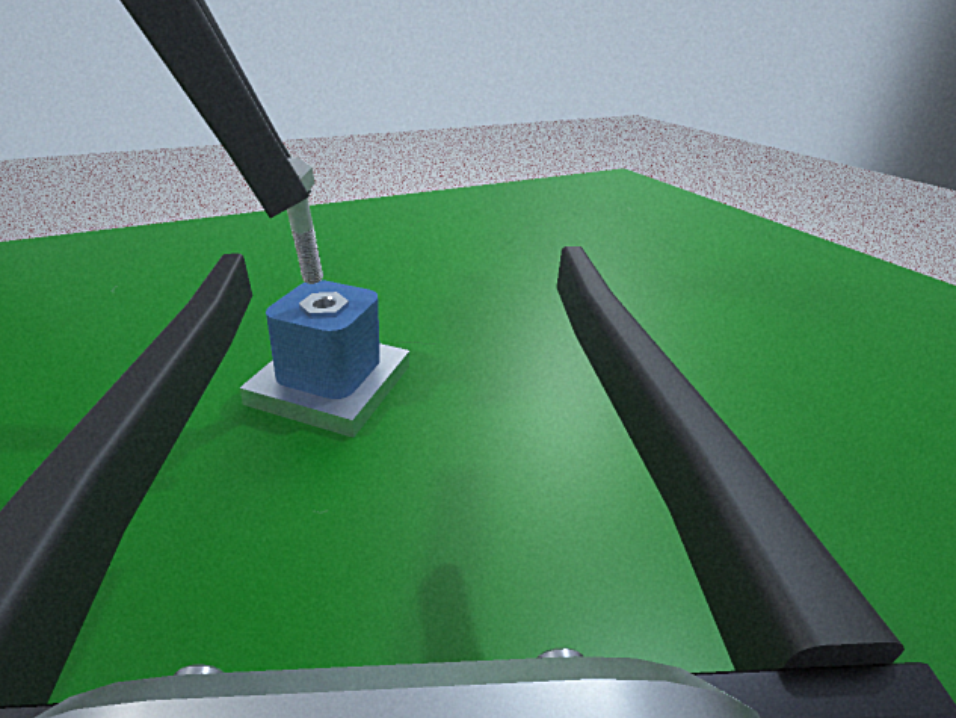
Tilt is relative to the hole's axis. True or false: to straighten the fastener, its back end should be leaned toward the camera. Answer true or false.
false
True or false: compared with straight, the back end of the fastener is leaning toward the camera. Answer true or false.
true
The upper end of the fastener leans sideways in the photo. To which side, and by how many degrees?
Left, 5°
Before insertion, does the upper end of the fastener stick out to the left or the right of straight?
left
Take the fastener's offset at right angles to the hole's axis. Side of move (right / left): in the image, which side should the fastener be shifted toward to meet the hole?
Right
